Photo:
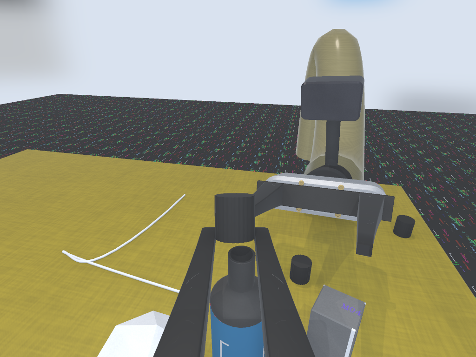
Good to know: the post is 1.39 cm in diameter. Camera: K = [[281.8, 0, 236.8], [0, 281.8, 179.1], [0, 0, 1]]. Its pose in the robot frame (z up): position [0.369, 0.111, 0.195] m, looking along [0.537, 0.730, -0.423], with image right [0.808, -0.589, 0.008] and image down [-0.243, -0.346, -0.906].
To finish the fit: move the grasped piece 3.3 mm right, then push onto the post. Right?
Not yet. Swing the grasped piece's back end 22° to the near side, pivoting on its bottom. Then make that move, and push it straight on.
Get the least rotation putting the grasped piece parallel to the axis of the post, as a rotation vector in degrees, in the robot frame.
[18, -12, 0]
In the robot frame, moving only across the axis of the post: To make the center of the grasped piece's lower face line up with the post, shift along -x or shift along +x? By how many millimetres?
2.7 mm +x
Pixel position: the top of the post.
[241, 254]
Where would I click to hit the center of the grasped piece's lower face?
[234, 237]
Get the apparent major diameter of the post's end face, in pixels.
28
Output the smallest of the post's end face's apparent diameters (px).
18
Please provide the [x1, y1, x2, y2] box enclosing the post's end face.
[227, 245, 255, 263]
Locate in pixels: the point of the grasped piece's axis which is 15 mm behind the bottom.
[234, 206]
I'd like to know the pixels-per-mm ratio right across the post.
2.0
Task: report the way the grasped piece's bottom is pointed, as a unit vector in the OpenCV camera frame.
[0.00, 1.00, 0.05]
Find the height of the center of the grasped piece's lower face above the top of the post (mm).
9.8
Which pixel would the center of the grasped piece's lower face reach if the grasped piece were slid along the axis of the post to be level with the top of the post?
[234, 253]
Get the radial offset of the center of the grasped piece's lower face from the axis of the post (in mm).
3.3
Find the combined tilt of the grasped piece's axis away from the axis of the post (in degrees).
22
